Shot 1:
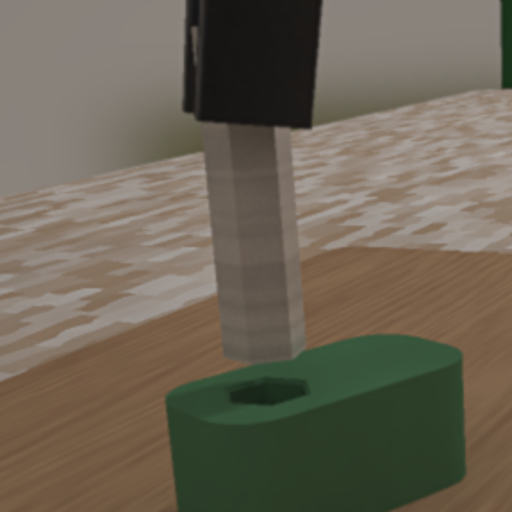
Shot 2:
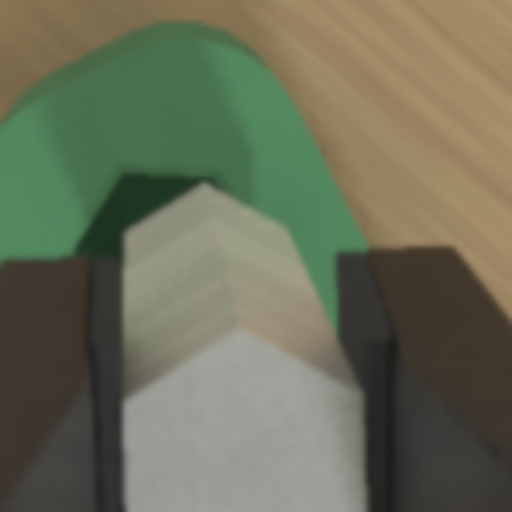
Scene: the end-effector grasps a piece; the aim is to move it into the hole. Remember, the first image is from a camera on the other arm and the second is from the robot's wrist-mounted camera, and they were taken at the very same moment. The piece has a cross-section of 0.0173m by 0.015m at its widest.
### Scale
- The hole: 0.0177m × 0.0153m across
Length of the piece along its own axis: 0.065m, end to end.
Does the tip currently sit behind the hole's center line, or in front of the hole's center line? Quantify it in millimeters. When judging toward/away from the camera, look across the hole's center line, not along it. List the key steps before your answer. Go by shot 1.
Tip at (265, 352), hole at (267, 390)
Gap along the axis ≈ 7.1 mm
Pushed straight in, it lands at (268, 384)
Its miss has a component of 5.8 px away from the viewer
Scale that way ≈ 1.48 px/mm
Offset = 5.8 / 1.48 = 3.9 mm
=> behind, 3.9 mm
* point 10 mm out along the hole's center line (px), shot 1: (263, 343)
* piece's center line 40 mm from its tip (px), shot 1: (248, 156)
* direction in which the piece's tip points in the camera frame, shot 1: [0.06, 0.95, 0.30]
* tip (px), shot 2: (207, 276)
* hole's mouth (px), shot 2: (164, 256)
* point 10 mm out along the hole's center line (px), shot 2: (165, 275)
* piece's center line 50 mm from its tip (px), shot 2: (233, 410)
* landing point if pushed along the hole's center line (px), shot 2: (204, 263)
